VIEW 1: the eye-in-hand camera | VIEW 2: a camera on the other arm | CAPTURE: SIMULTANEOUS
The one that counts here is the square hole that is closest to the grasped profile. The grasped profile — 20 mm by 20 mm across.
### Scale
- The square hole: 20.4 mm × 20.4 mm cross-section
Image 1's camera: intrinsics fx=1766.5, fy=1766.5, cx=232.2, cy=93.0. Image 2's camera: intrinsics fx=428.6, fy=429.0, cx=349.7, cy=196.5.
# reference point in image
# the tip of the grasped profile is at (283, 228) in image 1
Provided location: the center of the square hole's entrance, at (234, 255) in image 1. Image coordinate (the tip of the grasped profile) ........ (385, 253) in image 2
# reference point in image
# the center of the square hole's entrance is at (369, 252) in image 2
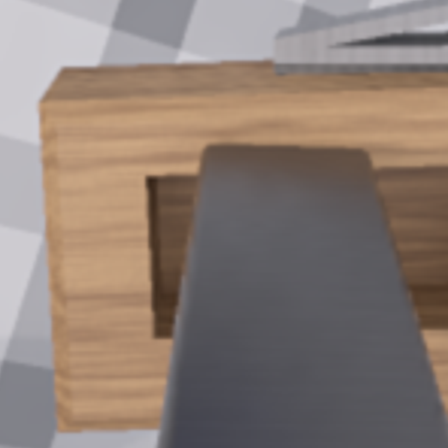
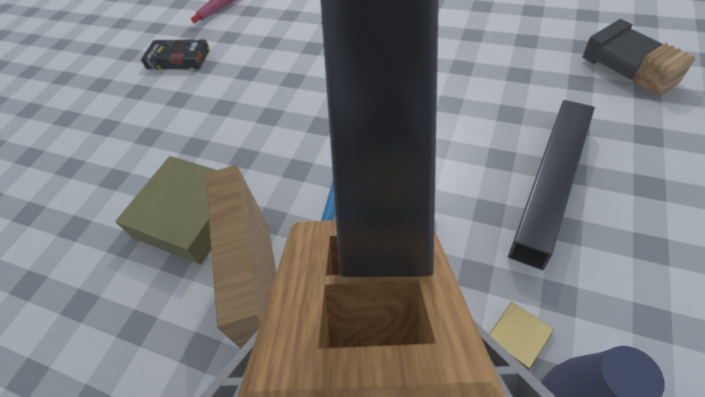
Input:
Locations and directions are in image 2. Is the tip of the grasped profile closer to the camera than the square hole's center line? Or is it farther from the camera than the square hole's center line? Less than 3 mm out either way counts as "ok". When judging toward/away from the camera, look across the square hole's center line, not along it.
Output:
Closer
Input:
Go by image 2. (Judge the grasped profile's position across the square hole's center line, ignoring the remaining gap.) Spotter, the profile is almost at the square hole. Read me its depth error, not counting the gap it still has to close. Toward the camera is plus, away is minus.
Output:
+5.8 mm
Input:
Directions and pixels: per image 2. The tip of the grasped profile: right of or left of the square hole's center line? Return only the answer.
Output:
Right
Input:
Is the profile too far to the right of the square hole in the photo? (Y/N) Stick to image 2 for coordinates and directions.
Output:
Y
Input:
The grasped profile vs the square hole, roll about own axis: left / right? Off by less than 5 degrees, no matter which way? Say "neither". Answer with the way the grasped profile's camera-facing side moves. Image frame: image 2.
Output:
neither
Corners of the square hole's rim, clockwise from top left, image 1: (145, 175), (316, 169), (321, 333), (153, 339)
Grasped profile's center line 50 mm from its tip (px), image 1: (291, 367)
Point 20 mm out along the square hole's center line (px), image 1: (231, 304)
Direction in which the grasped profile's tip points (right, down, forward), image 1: [0.01, -0.18, 0.98]
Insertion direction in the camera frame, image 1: [0.01, -0.18, 0.98]
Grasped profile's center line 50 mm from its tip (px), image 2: (379, 20)
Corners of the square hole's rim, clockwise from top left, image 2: (329, 235), (405, 232), (416, 271), (325, 275)
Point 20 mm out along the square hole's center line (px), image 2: (365, 174)
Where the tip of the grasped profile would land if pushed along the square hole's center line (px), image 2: (386, 263)
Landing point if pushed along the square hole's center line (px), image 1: (283, 223)
